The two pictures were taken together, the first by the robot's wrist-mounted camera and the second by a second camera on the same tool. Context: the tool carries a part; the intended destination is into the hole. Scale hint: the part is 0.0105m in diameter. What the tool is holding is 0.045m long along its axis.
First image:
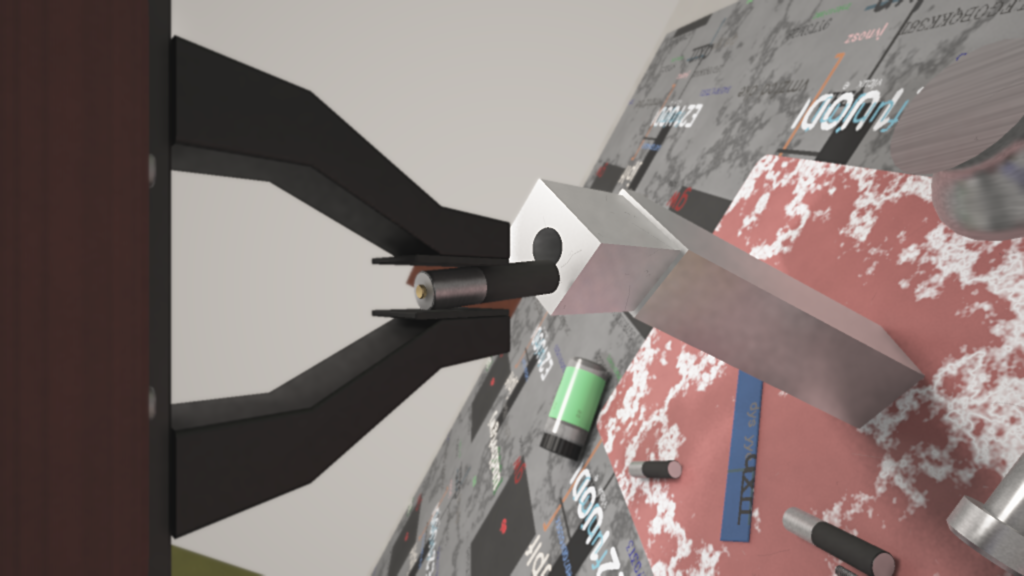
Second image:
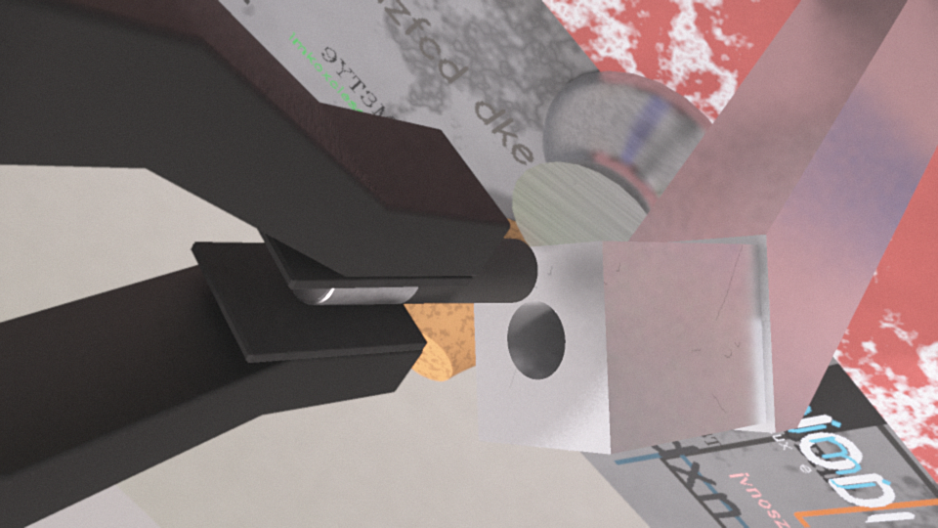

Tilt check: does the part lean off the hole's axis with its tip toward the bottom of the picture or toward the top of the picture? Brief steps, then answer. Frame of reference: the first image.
Tip at (548, 276)
30 mm back along its center line: (468, 286)
If it were straight, that would be at (472, 275)
The difference has a component of 11.4 px toward the bottom of the picture
At about 3.73 px/mm, that's 11.4 / 3.73 = 3.1 mm
Its tail end leans asin(3.1 / 30) = 6° that way, so its tip points toward the top of the picture
=> up
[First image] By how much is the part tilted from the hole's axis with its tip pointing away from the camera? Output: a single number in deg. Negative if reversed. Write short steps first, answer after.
If it were straight, the part would be seen about 43° from end-on
It's seen about 46° from end-on
Its tail end leans 46 - 43 = 3° further from the camera, so its tip points nearer to the camera
=> -3
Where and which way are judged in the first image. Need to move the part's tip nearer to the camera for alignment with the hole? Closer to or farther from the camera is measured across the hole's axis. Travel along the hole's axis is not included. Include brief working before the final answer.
The first image: tip at (548, 276), hole at (547, 247)
The second image: tip at (513, 270), hole at (535, 340)
Let g be the gap along the axis, d the offset away from the first image's camera, and s the offset downward in the first image
s ≈ 8.9 mm
In the first image it looks -1.2 mm out along the axis: 0.68 g + 0.73 d - 0.03 s = -1.2
In the second image it looks 2.7 mm out along the axis: 0.68 g - 0.42 d - 0.6 s = 2.7
Solving: g = 7.0 mm, d = -7.8 mm
=> no
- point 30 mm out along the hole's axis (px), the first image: (475, 242)
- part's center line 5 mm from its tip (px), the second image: (494, 270)
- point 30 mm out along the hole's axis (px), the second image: (399, 350)
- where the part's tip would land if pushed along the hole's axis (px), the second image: (542, 270)
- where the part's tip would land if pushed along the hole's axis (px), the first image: (563, 276)
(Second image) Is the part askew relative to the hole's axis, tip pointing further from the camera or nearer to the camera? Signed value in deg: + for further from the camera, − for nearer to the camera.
+7
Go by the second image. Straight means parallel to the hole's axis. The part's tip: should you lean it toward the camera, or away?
toward
